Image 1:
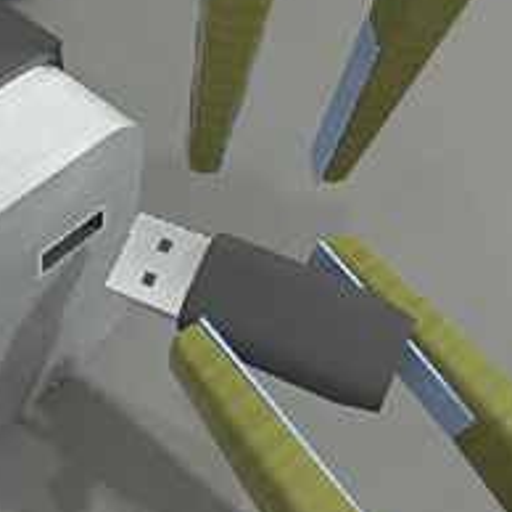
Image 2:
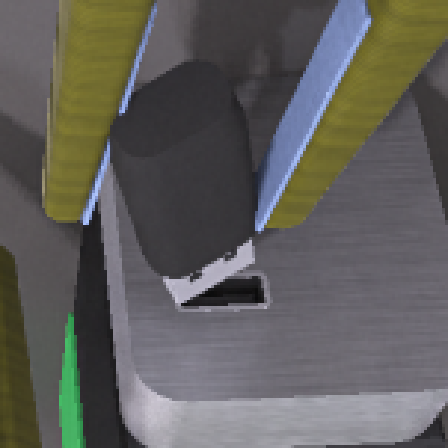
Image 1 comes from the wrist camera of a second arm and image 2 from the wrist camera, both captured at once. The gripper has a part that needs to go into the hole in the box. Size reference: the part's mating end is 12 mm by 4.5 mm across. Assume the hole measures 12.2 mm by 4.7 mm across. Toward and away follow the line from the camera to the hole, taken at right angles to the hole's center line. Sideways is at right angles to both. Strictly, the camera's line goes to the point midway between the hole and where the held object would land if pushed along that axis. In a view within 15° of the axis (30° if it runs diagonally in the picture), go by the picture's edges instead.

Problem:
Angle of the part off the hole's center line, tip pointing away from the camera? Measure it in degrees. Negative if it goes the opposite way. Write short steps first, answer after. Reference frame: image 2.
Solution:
Tip at (209, 271)
30 mm back along its center line: (182, 162)
If it were straight, that would be at (251, 125)
The difference has a component of 43.3 px toward the camera
At about 6.79 px/mm, that's 43.3 / 6.79 = 6.4 mm
Its back end leans asin(6.4 / 30) = 12° that way, so its tip points away from the camera
So: 12

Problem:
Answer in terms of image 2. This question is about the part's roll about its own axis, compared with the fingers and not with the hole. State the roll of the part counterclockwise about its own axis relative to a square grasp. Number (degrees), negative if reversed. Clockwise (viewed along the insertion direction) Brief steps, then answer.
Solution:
Across its tip, its midline runs from (171, 293) to (248, 249)
Square in the fingers, that would run from (166, 278) to (253, 265)
So it's rolled about 24° counterclockwise
So: 24

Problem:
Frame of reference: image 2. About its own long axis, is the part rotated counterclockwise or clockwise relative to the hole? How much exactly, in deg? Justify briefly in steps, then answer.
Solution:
Across its tip, its midline runs from (171, 293) to (248, 249)
Matched to the hole, that would run from (166, 279) to (253, 263)
So it's rolled about 22° counterclockwise
So: 22° counterclockwise

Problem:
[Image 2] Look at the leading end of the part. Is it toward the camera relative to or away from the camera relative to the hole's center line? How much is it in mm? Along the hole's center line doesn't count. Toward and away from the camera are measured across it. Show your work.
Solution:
Image 2: tip at (209, 271), hole at (221, 291)
Image 1: tip at (124, 253), hole at (73, 240)
Let g be the gap along the axis, d the offset away from image 2's camera, and s the offset to the right in image 2
s ≈ -2.4 mm
In image 2 it looks 2.2 mm out along the axis: 0.57 g + 0.82 d + 0.01 s = 2.2
In image 1 it looks 6.8 mm out along the axis: 0.91 g + 0.29 d - 0.31 s = 6.8
Solving: g = 7.4 mm, d = -2.5 mm
So: 2.5 mm toward

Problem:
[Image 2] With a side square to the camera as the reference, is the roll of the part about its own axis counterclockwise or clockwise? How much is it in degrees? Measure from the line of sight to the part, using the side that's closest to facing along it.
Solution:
16° counterclockwise

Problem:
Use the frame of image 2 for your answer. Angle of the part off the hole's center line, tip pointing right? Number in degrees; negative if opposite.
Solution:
12

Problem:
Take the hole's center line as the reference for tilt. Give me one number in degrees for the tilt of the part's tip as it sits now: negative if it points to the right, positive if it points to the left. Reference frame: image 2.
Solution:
-12°

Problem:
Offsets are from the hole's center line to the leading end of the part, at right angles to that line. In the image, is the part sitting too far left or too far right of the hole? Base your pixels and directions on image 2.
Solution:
Left

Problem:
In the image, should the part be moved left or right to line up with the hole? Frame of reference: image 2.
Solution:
Right
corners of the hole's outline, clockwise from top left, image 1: (41, 255), (103, 208), (102, 227), (42, 273)
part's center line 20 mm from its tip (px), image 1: (252, 305)
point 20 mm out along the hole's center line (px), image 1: (172, 326)
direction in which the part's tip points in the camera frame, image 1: [-0.86, -0.39, 0.34]
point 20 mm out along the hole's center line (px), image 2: (248, 207)
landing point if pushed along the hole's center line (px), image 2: (200, 300)
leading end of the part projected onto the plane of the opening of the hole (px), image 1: (88, 223)

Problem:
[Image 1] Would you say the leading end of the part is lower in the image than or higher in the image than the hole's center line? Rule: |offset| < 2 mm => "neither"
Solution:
higher
